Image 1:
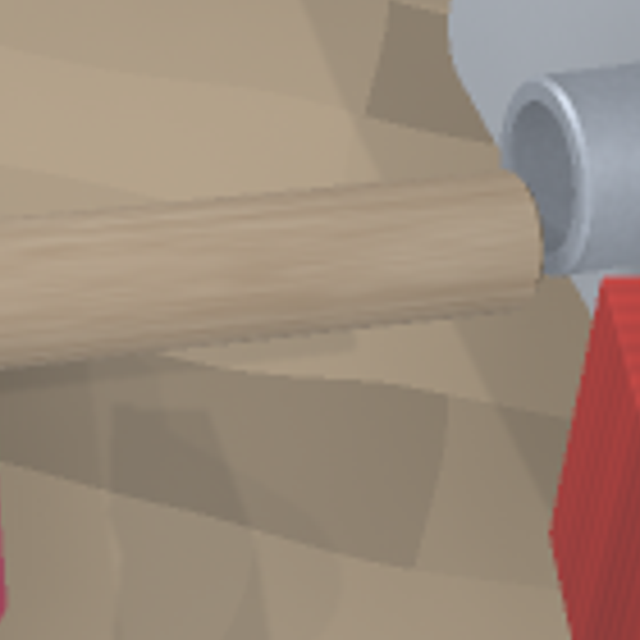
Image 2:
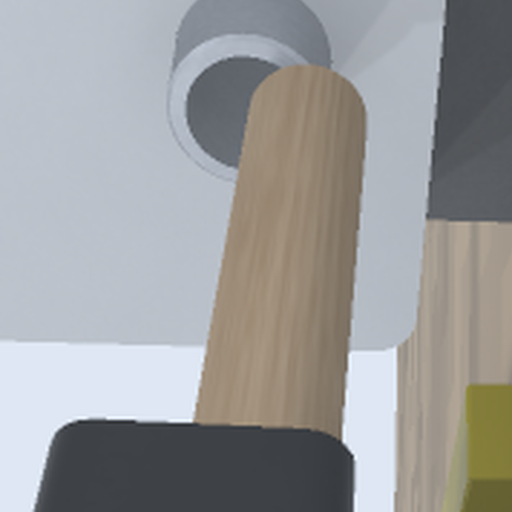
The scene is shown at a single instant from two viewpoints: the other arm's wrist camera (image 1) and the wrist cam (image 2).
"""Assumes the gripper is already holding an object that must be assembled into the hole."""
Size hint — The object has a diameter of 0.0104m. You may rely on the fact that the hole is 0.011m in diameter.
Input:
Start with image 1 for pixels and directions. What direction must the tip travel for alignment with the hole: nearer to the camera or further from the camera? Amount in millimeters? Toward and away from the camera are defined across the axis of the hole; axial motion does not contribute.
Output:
3.5 mm nearer
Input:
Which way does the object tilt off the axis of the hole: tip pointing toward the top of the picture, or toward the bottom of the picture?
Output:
Down
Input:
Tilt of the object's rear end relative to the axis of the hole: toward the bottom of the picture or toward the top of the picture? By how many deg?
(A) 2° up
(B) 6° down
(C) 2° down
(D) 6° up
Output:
A
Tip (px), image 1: (516, 240)
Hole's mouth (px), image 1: (540, 177)
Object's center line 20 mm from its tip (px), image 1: (258, 267)
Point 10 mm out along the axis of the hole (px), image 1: (410, 196)
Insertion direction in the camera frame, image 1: [0.96, -0.16, 0.21]
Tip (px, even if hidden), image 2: (308, 116)
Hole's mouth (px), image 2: (247, 115)
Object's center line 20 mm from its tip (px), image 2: (289, 264)
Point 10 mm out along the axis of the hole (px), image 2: (240, 183)
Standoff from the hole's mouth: 0.9 mm
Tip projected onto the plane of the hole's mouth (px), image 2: (308, 111)
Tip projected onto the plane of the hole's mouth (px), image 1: (527, 238)
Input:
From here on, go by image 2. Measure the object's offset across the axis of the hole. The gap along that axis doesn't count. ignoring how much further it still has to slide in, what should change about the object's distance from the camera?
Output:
make it farther
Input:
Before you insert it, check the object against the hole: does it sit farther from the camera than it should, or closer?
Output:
Closer
